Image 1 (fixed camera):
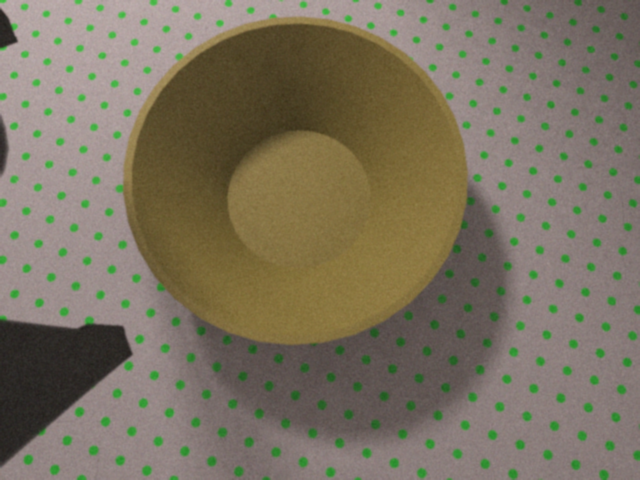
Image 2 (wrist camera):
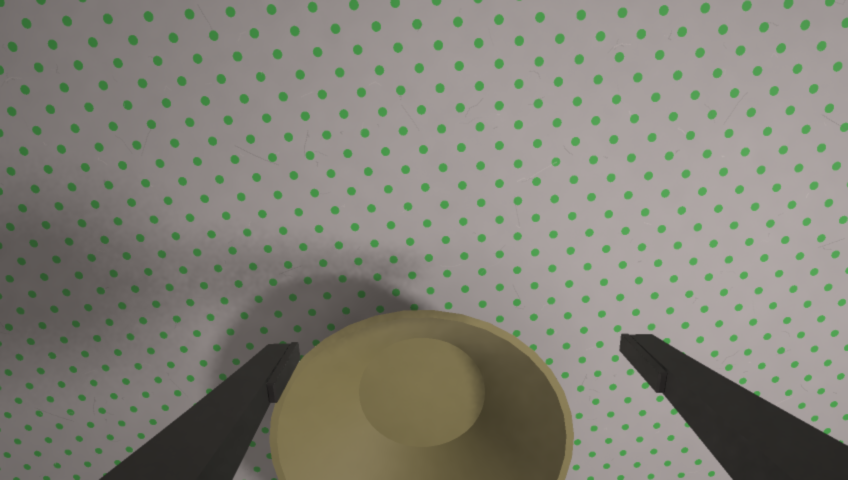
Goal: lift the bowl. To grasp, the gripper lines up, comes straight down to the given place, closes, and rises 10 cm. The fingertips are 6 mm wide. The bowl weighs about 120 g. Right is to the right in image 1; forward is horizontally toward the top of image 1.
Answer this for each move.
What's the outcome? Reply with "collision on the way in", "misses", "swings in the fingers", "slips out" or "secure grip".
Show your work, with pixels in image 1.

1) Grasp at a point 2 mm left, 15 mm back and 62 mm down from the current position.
Open fingertips: (85, 157) and (166, 369)
Their height above the table: 21 mm
Way in: clear.
Between the pads: nothing. They close 10 mm to the side of it.
Answer: misses
